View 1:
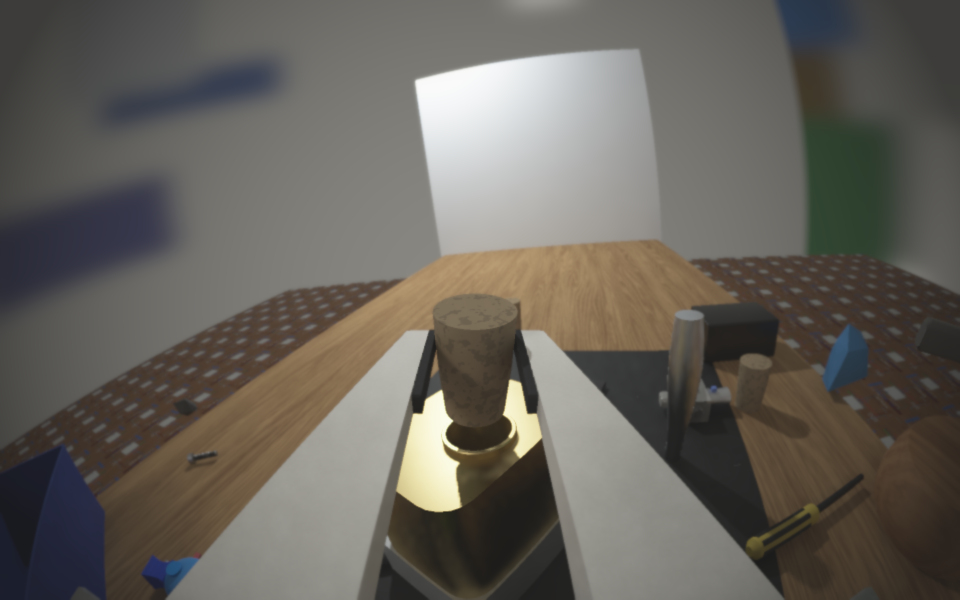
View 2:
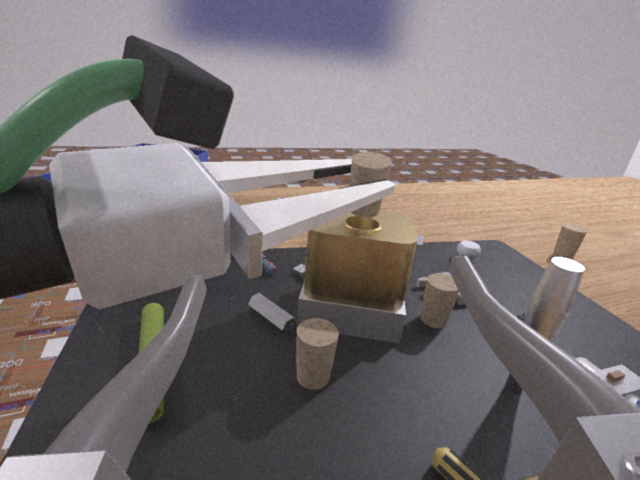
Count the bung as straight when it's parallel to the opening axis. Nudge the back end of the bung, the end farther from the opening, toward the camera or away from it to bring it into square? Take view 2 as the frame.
Away from it

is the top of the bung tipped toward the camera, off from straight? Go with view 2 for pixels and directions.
yes

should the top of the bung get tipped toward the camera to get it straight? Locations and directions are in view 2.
no
